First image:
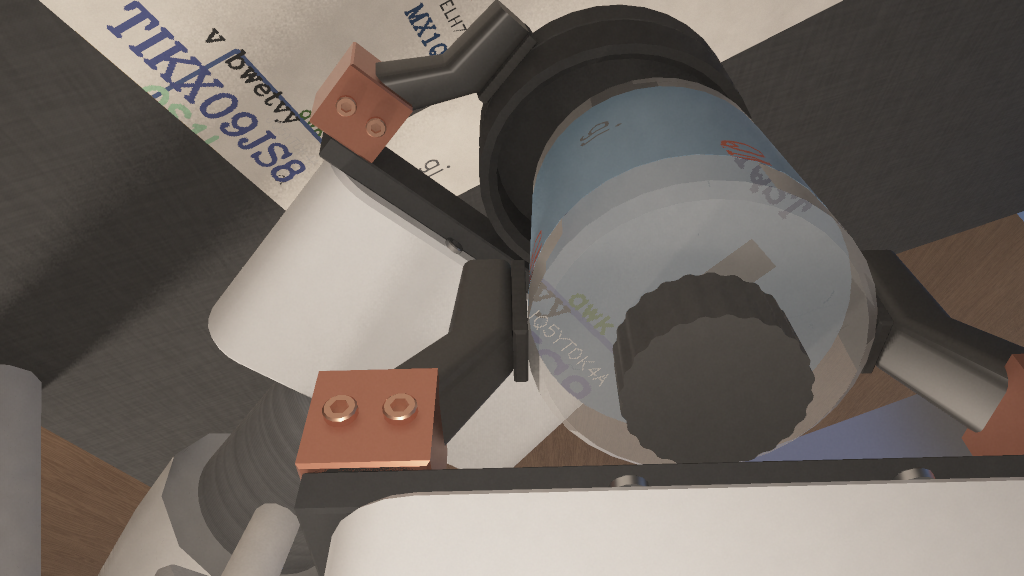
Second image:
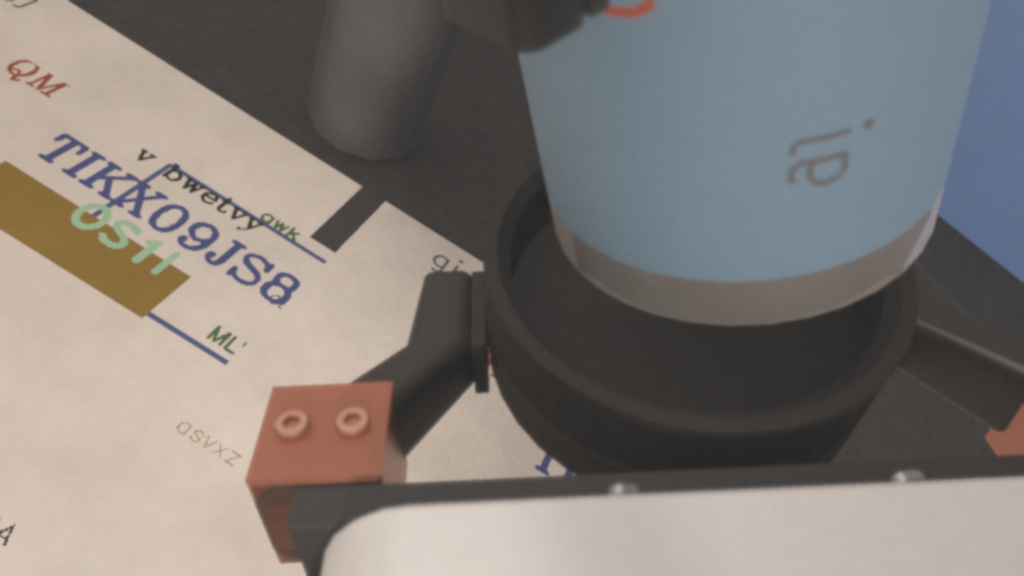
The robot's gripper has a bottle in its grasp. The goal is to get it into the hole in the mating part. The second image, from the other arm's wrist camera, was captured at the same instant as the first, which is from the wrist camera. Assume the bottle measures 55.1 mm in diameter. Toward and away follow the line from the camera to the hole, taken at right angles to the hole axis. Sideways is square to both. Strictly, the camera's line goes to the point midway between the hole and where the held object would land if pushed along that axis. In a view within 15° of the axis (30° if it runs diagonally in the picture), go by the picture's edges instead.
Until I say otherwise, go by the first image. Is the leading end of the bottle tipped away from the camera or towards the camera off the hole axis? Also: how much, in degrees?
12.0 degrees away

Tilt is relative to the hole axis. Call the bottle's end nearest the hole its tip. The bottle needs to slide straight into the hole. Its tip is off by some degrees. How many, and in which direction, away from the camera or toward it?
12.0 degrees, away from the camera.

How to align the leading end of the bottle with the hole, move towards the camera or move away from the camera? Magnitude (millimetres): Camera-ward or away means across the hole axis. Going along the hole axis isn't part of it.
3.3 mm towards

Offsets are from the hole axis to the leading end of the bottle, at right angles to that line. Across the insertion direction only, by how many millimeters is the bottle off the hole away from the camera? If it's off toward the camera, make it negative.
+3.3 mm
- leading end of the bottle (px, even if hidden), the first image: (649, 193)
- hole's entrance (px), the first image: (616, 177)
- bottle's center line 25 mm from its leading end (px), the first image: (664, 239)
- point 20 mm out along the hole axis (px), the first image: (629, 226)
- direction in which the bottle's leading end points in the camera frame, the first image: [0.04, -0.49, 0.87]
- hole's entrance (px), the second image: (693, 246)
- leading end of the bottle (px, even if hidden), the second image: (731, 203)
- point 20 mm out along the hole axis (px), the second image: (718, 143)
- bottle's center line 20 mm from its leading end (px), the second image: (732, 87)
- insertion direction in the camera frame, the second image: [0.01, 0.66, 0.75]
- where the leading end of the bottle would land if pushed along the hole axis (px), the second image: (724, 228)
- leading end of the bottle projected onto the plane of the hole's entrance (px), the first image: (645, 180)

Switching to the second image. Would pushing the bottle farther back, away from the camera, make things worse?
Yes

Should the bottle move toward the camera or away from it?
toward

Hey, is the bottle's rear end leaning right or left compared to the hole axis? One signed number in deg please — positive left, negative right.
+12.0

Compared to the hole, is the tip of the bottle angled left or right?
Right.
